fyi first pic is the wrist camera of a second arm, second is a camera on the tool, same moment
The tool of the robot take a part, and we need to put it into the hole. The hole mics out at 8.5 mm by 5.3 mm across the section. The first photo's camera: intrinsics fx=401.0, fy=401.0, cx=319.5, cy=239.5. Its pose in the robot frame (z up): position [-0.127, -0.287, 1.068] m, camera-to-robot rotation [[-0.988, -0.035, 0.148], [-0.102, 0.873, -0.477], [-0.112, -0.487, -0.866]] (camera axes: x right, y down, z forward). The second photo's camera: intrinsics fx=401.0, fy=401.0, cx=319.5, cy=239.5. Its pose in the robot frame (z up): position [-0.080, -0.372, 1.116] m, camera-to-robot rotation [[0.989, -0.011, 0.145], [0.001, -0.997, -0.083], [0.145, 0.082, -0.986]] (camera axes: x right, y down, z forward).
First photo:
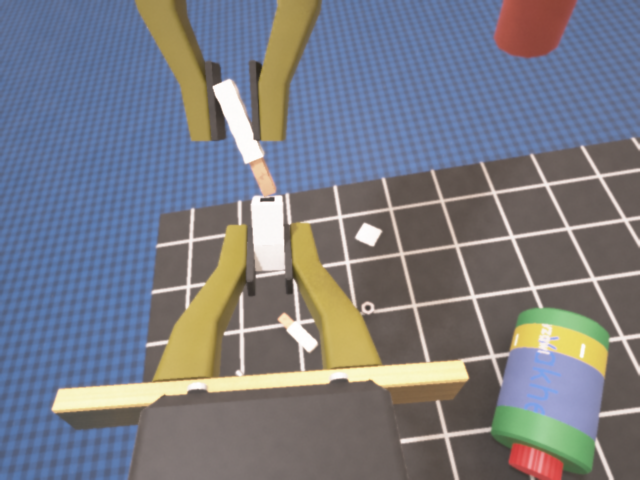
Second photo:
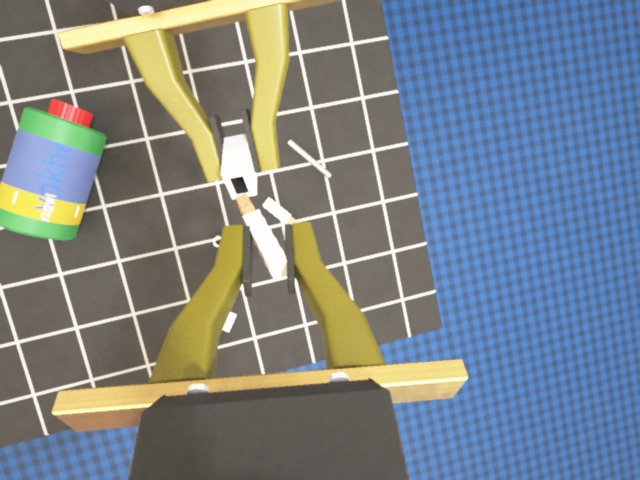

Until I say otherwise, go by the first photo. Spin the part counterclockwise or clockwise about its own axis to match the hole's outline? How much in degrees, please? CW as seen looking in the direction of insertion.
2 degrees counterclockwise

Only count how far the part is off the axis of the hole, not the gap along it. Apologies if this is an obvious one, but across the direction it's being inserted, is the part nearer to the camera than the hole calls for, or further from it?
further

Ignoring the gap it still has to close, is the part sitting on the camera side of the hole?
No

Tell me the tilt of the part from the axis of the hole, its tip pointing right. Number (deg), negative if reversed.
20

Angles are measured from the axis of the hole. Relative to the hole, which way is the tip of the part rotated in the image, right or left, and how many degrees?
Right, 20 degrees

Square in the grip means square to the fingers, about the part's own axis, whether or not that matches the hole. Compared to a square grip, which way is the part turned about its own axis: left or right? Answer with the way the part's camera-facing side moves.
right

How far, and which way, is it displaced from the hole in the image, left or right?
1 mm right

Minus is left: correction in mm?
-1 mm
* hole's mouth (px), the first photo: [267, 199]
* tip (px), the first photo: [270, 192]
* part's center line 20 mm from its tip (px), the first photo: [247, 140]
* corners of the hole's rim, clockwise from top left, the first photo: [260, 197], [275, 197], [274, 201], [259, 202]
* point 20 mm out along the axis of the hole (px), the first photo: [264, 140]
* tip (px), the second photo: [243, 202]
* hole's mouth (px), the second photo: [239, 185]
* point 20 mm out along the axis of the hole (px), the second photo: [238, 222]
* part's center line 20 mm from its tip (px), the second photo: [260, 233]
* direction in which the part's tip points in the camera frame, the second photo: [-0.44, -0.64, 0.64]
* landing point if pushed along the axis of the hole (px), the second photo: [243, 200]
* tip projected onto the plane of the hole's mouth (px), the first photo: [270, 195]

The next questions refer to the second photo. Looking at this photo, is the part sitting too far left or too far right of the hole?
It's sitting too far right.

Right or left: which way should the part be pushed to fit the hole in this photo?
It should be pushed to the left.

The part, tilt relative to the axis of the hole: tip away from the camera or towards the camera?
away
